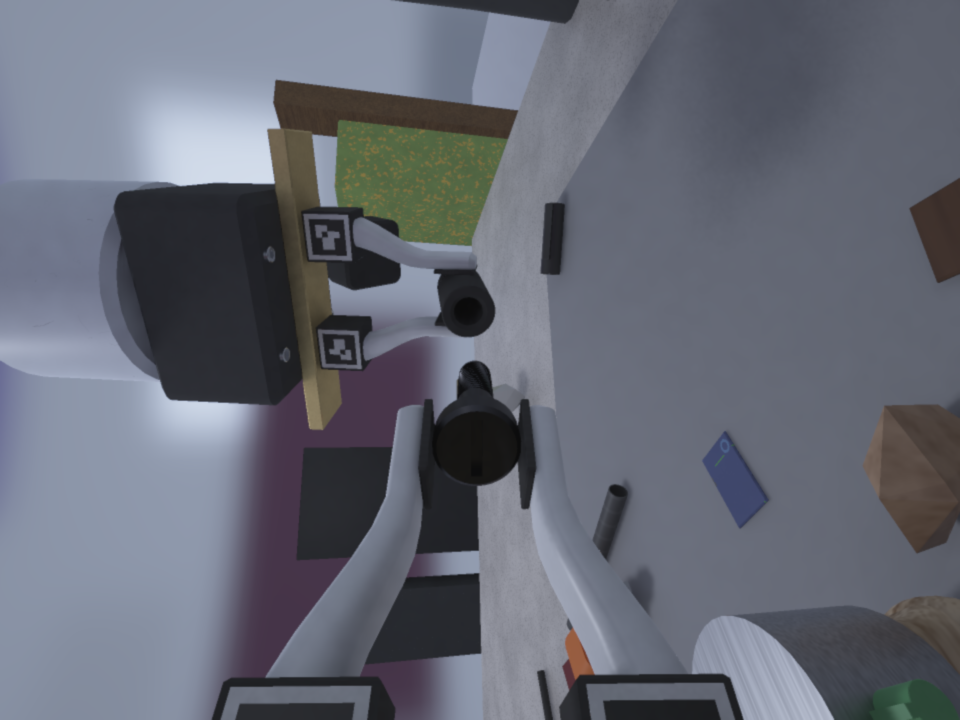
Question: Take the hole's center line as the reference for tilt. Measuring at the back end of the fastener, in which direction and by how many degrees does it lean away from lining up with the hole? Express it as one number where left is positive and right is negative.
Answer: +4°
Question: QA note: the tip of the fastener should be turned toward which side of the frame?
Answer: Left
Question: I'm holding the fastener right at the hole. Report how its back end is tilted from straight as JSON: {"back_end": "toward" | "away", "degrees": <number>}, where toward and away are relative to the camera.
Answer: {"back_end": "toward", "degrees": 8}
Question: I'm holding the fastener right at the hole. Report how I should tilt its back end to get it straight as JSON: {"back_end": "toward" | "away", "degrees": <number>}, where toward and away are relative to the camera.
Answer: {"back_end": "away", "degrees": 8}
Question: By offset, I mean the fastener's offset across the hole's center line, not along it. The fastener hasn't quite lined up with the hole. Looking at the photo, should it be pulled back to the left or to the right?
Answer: It should be pulled back to the right.
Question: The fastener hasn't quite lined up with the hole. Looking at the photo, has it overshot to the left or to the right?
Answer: It has overshot to the left.
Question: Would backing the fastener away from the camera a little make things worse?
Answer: Yes
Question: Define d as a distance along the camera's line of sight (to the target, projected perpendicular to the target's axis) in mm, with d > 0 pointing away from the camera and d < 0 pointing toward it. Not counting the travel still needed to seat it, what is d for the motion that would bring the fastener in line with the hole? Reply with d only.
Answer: -1.8
